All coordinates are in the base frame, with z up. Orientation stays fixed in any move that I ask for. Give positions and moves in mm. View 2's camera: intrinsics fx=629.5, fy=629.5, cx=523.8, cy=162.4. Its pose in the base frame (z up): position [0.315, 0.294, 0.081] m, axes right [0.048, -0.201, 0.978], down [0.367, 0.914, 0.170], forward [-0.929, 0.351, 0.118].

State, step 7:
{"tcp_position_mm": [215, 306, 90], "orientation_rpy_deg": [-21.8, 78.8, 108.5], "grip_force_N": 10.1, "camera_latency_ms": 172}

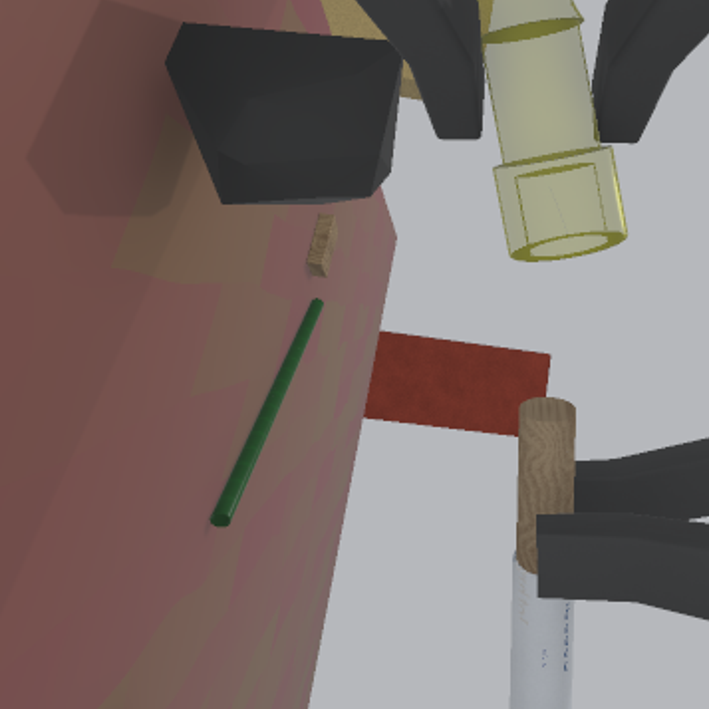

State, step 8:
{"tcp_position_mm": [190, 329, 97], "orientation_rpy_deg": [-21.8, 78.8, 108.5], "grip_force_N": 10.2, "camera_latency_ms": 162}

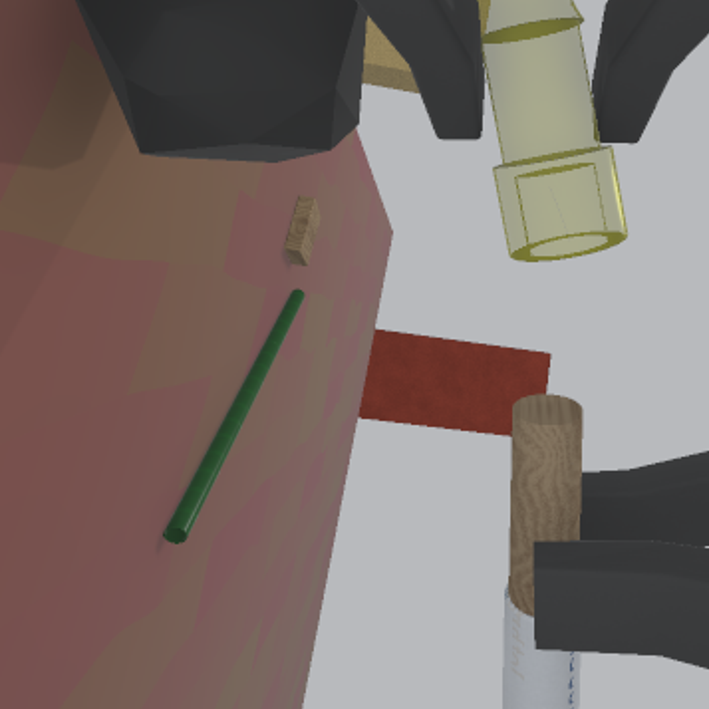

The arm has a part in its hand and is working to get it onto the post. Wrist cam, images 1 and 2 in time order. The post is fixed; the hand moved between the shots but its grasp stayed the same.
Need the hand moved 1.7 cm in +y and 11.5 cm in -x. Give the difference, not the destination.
[-115, 17, 0]
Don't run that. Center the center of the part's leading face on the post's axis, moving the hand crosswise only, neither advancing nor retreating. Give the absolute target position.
[185, 331, 94]
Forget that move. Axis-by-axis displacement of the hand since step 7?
[-25, 23, 7]
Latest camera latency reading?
162 ms
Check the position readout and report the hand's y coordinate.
329
